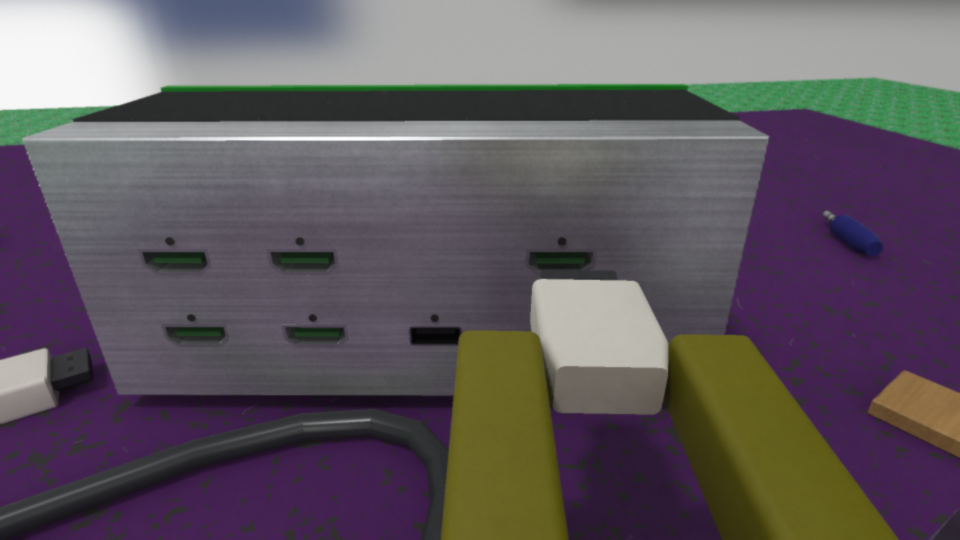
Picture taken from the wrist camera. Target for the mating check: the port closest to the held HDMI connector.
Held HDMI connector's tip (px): (576, 279)
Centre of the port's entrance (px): (560, 262)
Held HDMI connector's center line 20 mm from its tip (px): (593, 337)
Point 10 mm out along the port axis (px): (565, 282)
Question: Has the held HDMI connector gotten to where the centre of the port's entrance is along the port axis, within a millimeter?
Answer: No
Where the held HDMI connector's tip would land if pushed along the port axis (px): (563, 235)
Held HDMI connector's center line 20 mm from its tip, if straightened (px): (593, 337)
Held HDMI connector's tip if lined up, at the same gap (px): (572, 309)
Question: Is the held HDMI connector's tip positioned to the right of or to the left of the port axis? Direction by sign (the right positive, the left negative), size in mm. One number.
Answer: 2.2
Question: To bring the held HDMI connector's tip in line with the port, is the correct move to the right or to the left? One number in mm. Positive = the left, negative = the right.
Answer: 2.2
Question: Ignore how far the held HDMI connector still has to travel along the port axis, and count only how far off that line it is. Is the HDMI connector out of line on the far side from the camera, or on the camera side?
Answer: On the camera side, 6.2 mm.
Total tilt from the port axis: 0°
